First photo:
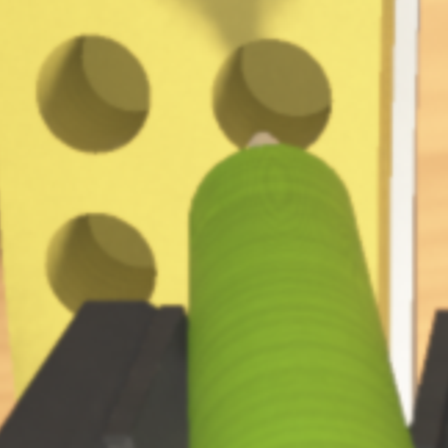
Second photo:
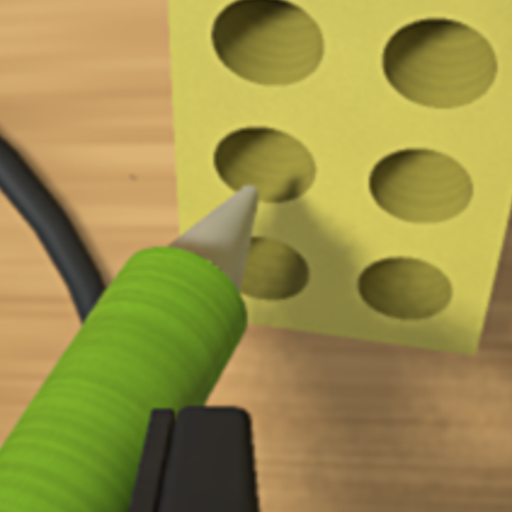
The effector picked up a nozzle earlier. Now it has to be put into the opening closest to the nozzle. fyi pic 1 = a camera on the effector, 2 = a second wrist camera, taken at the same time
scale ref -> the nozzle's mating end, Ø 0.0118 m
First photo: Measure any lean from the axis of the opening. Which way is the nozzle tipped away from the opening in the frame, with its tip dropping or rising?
rising
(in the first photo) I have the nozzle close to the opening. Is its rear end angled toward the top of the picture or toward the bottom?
Bottom
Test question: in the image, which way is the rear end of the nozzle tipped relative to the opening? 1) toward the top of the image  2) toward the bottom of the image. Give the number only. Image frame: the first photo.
2
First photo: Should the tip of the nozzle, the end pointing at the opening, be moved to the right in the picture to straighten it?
Yes
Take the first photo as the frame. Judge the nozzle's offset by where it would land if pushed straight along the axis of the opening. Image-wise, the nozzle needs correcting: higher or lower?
Higher
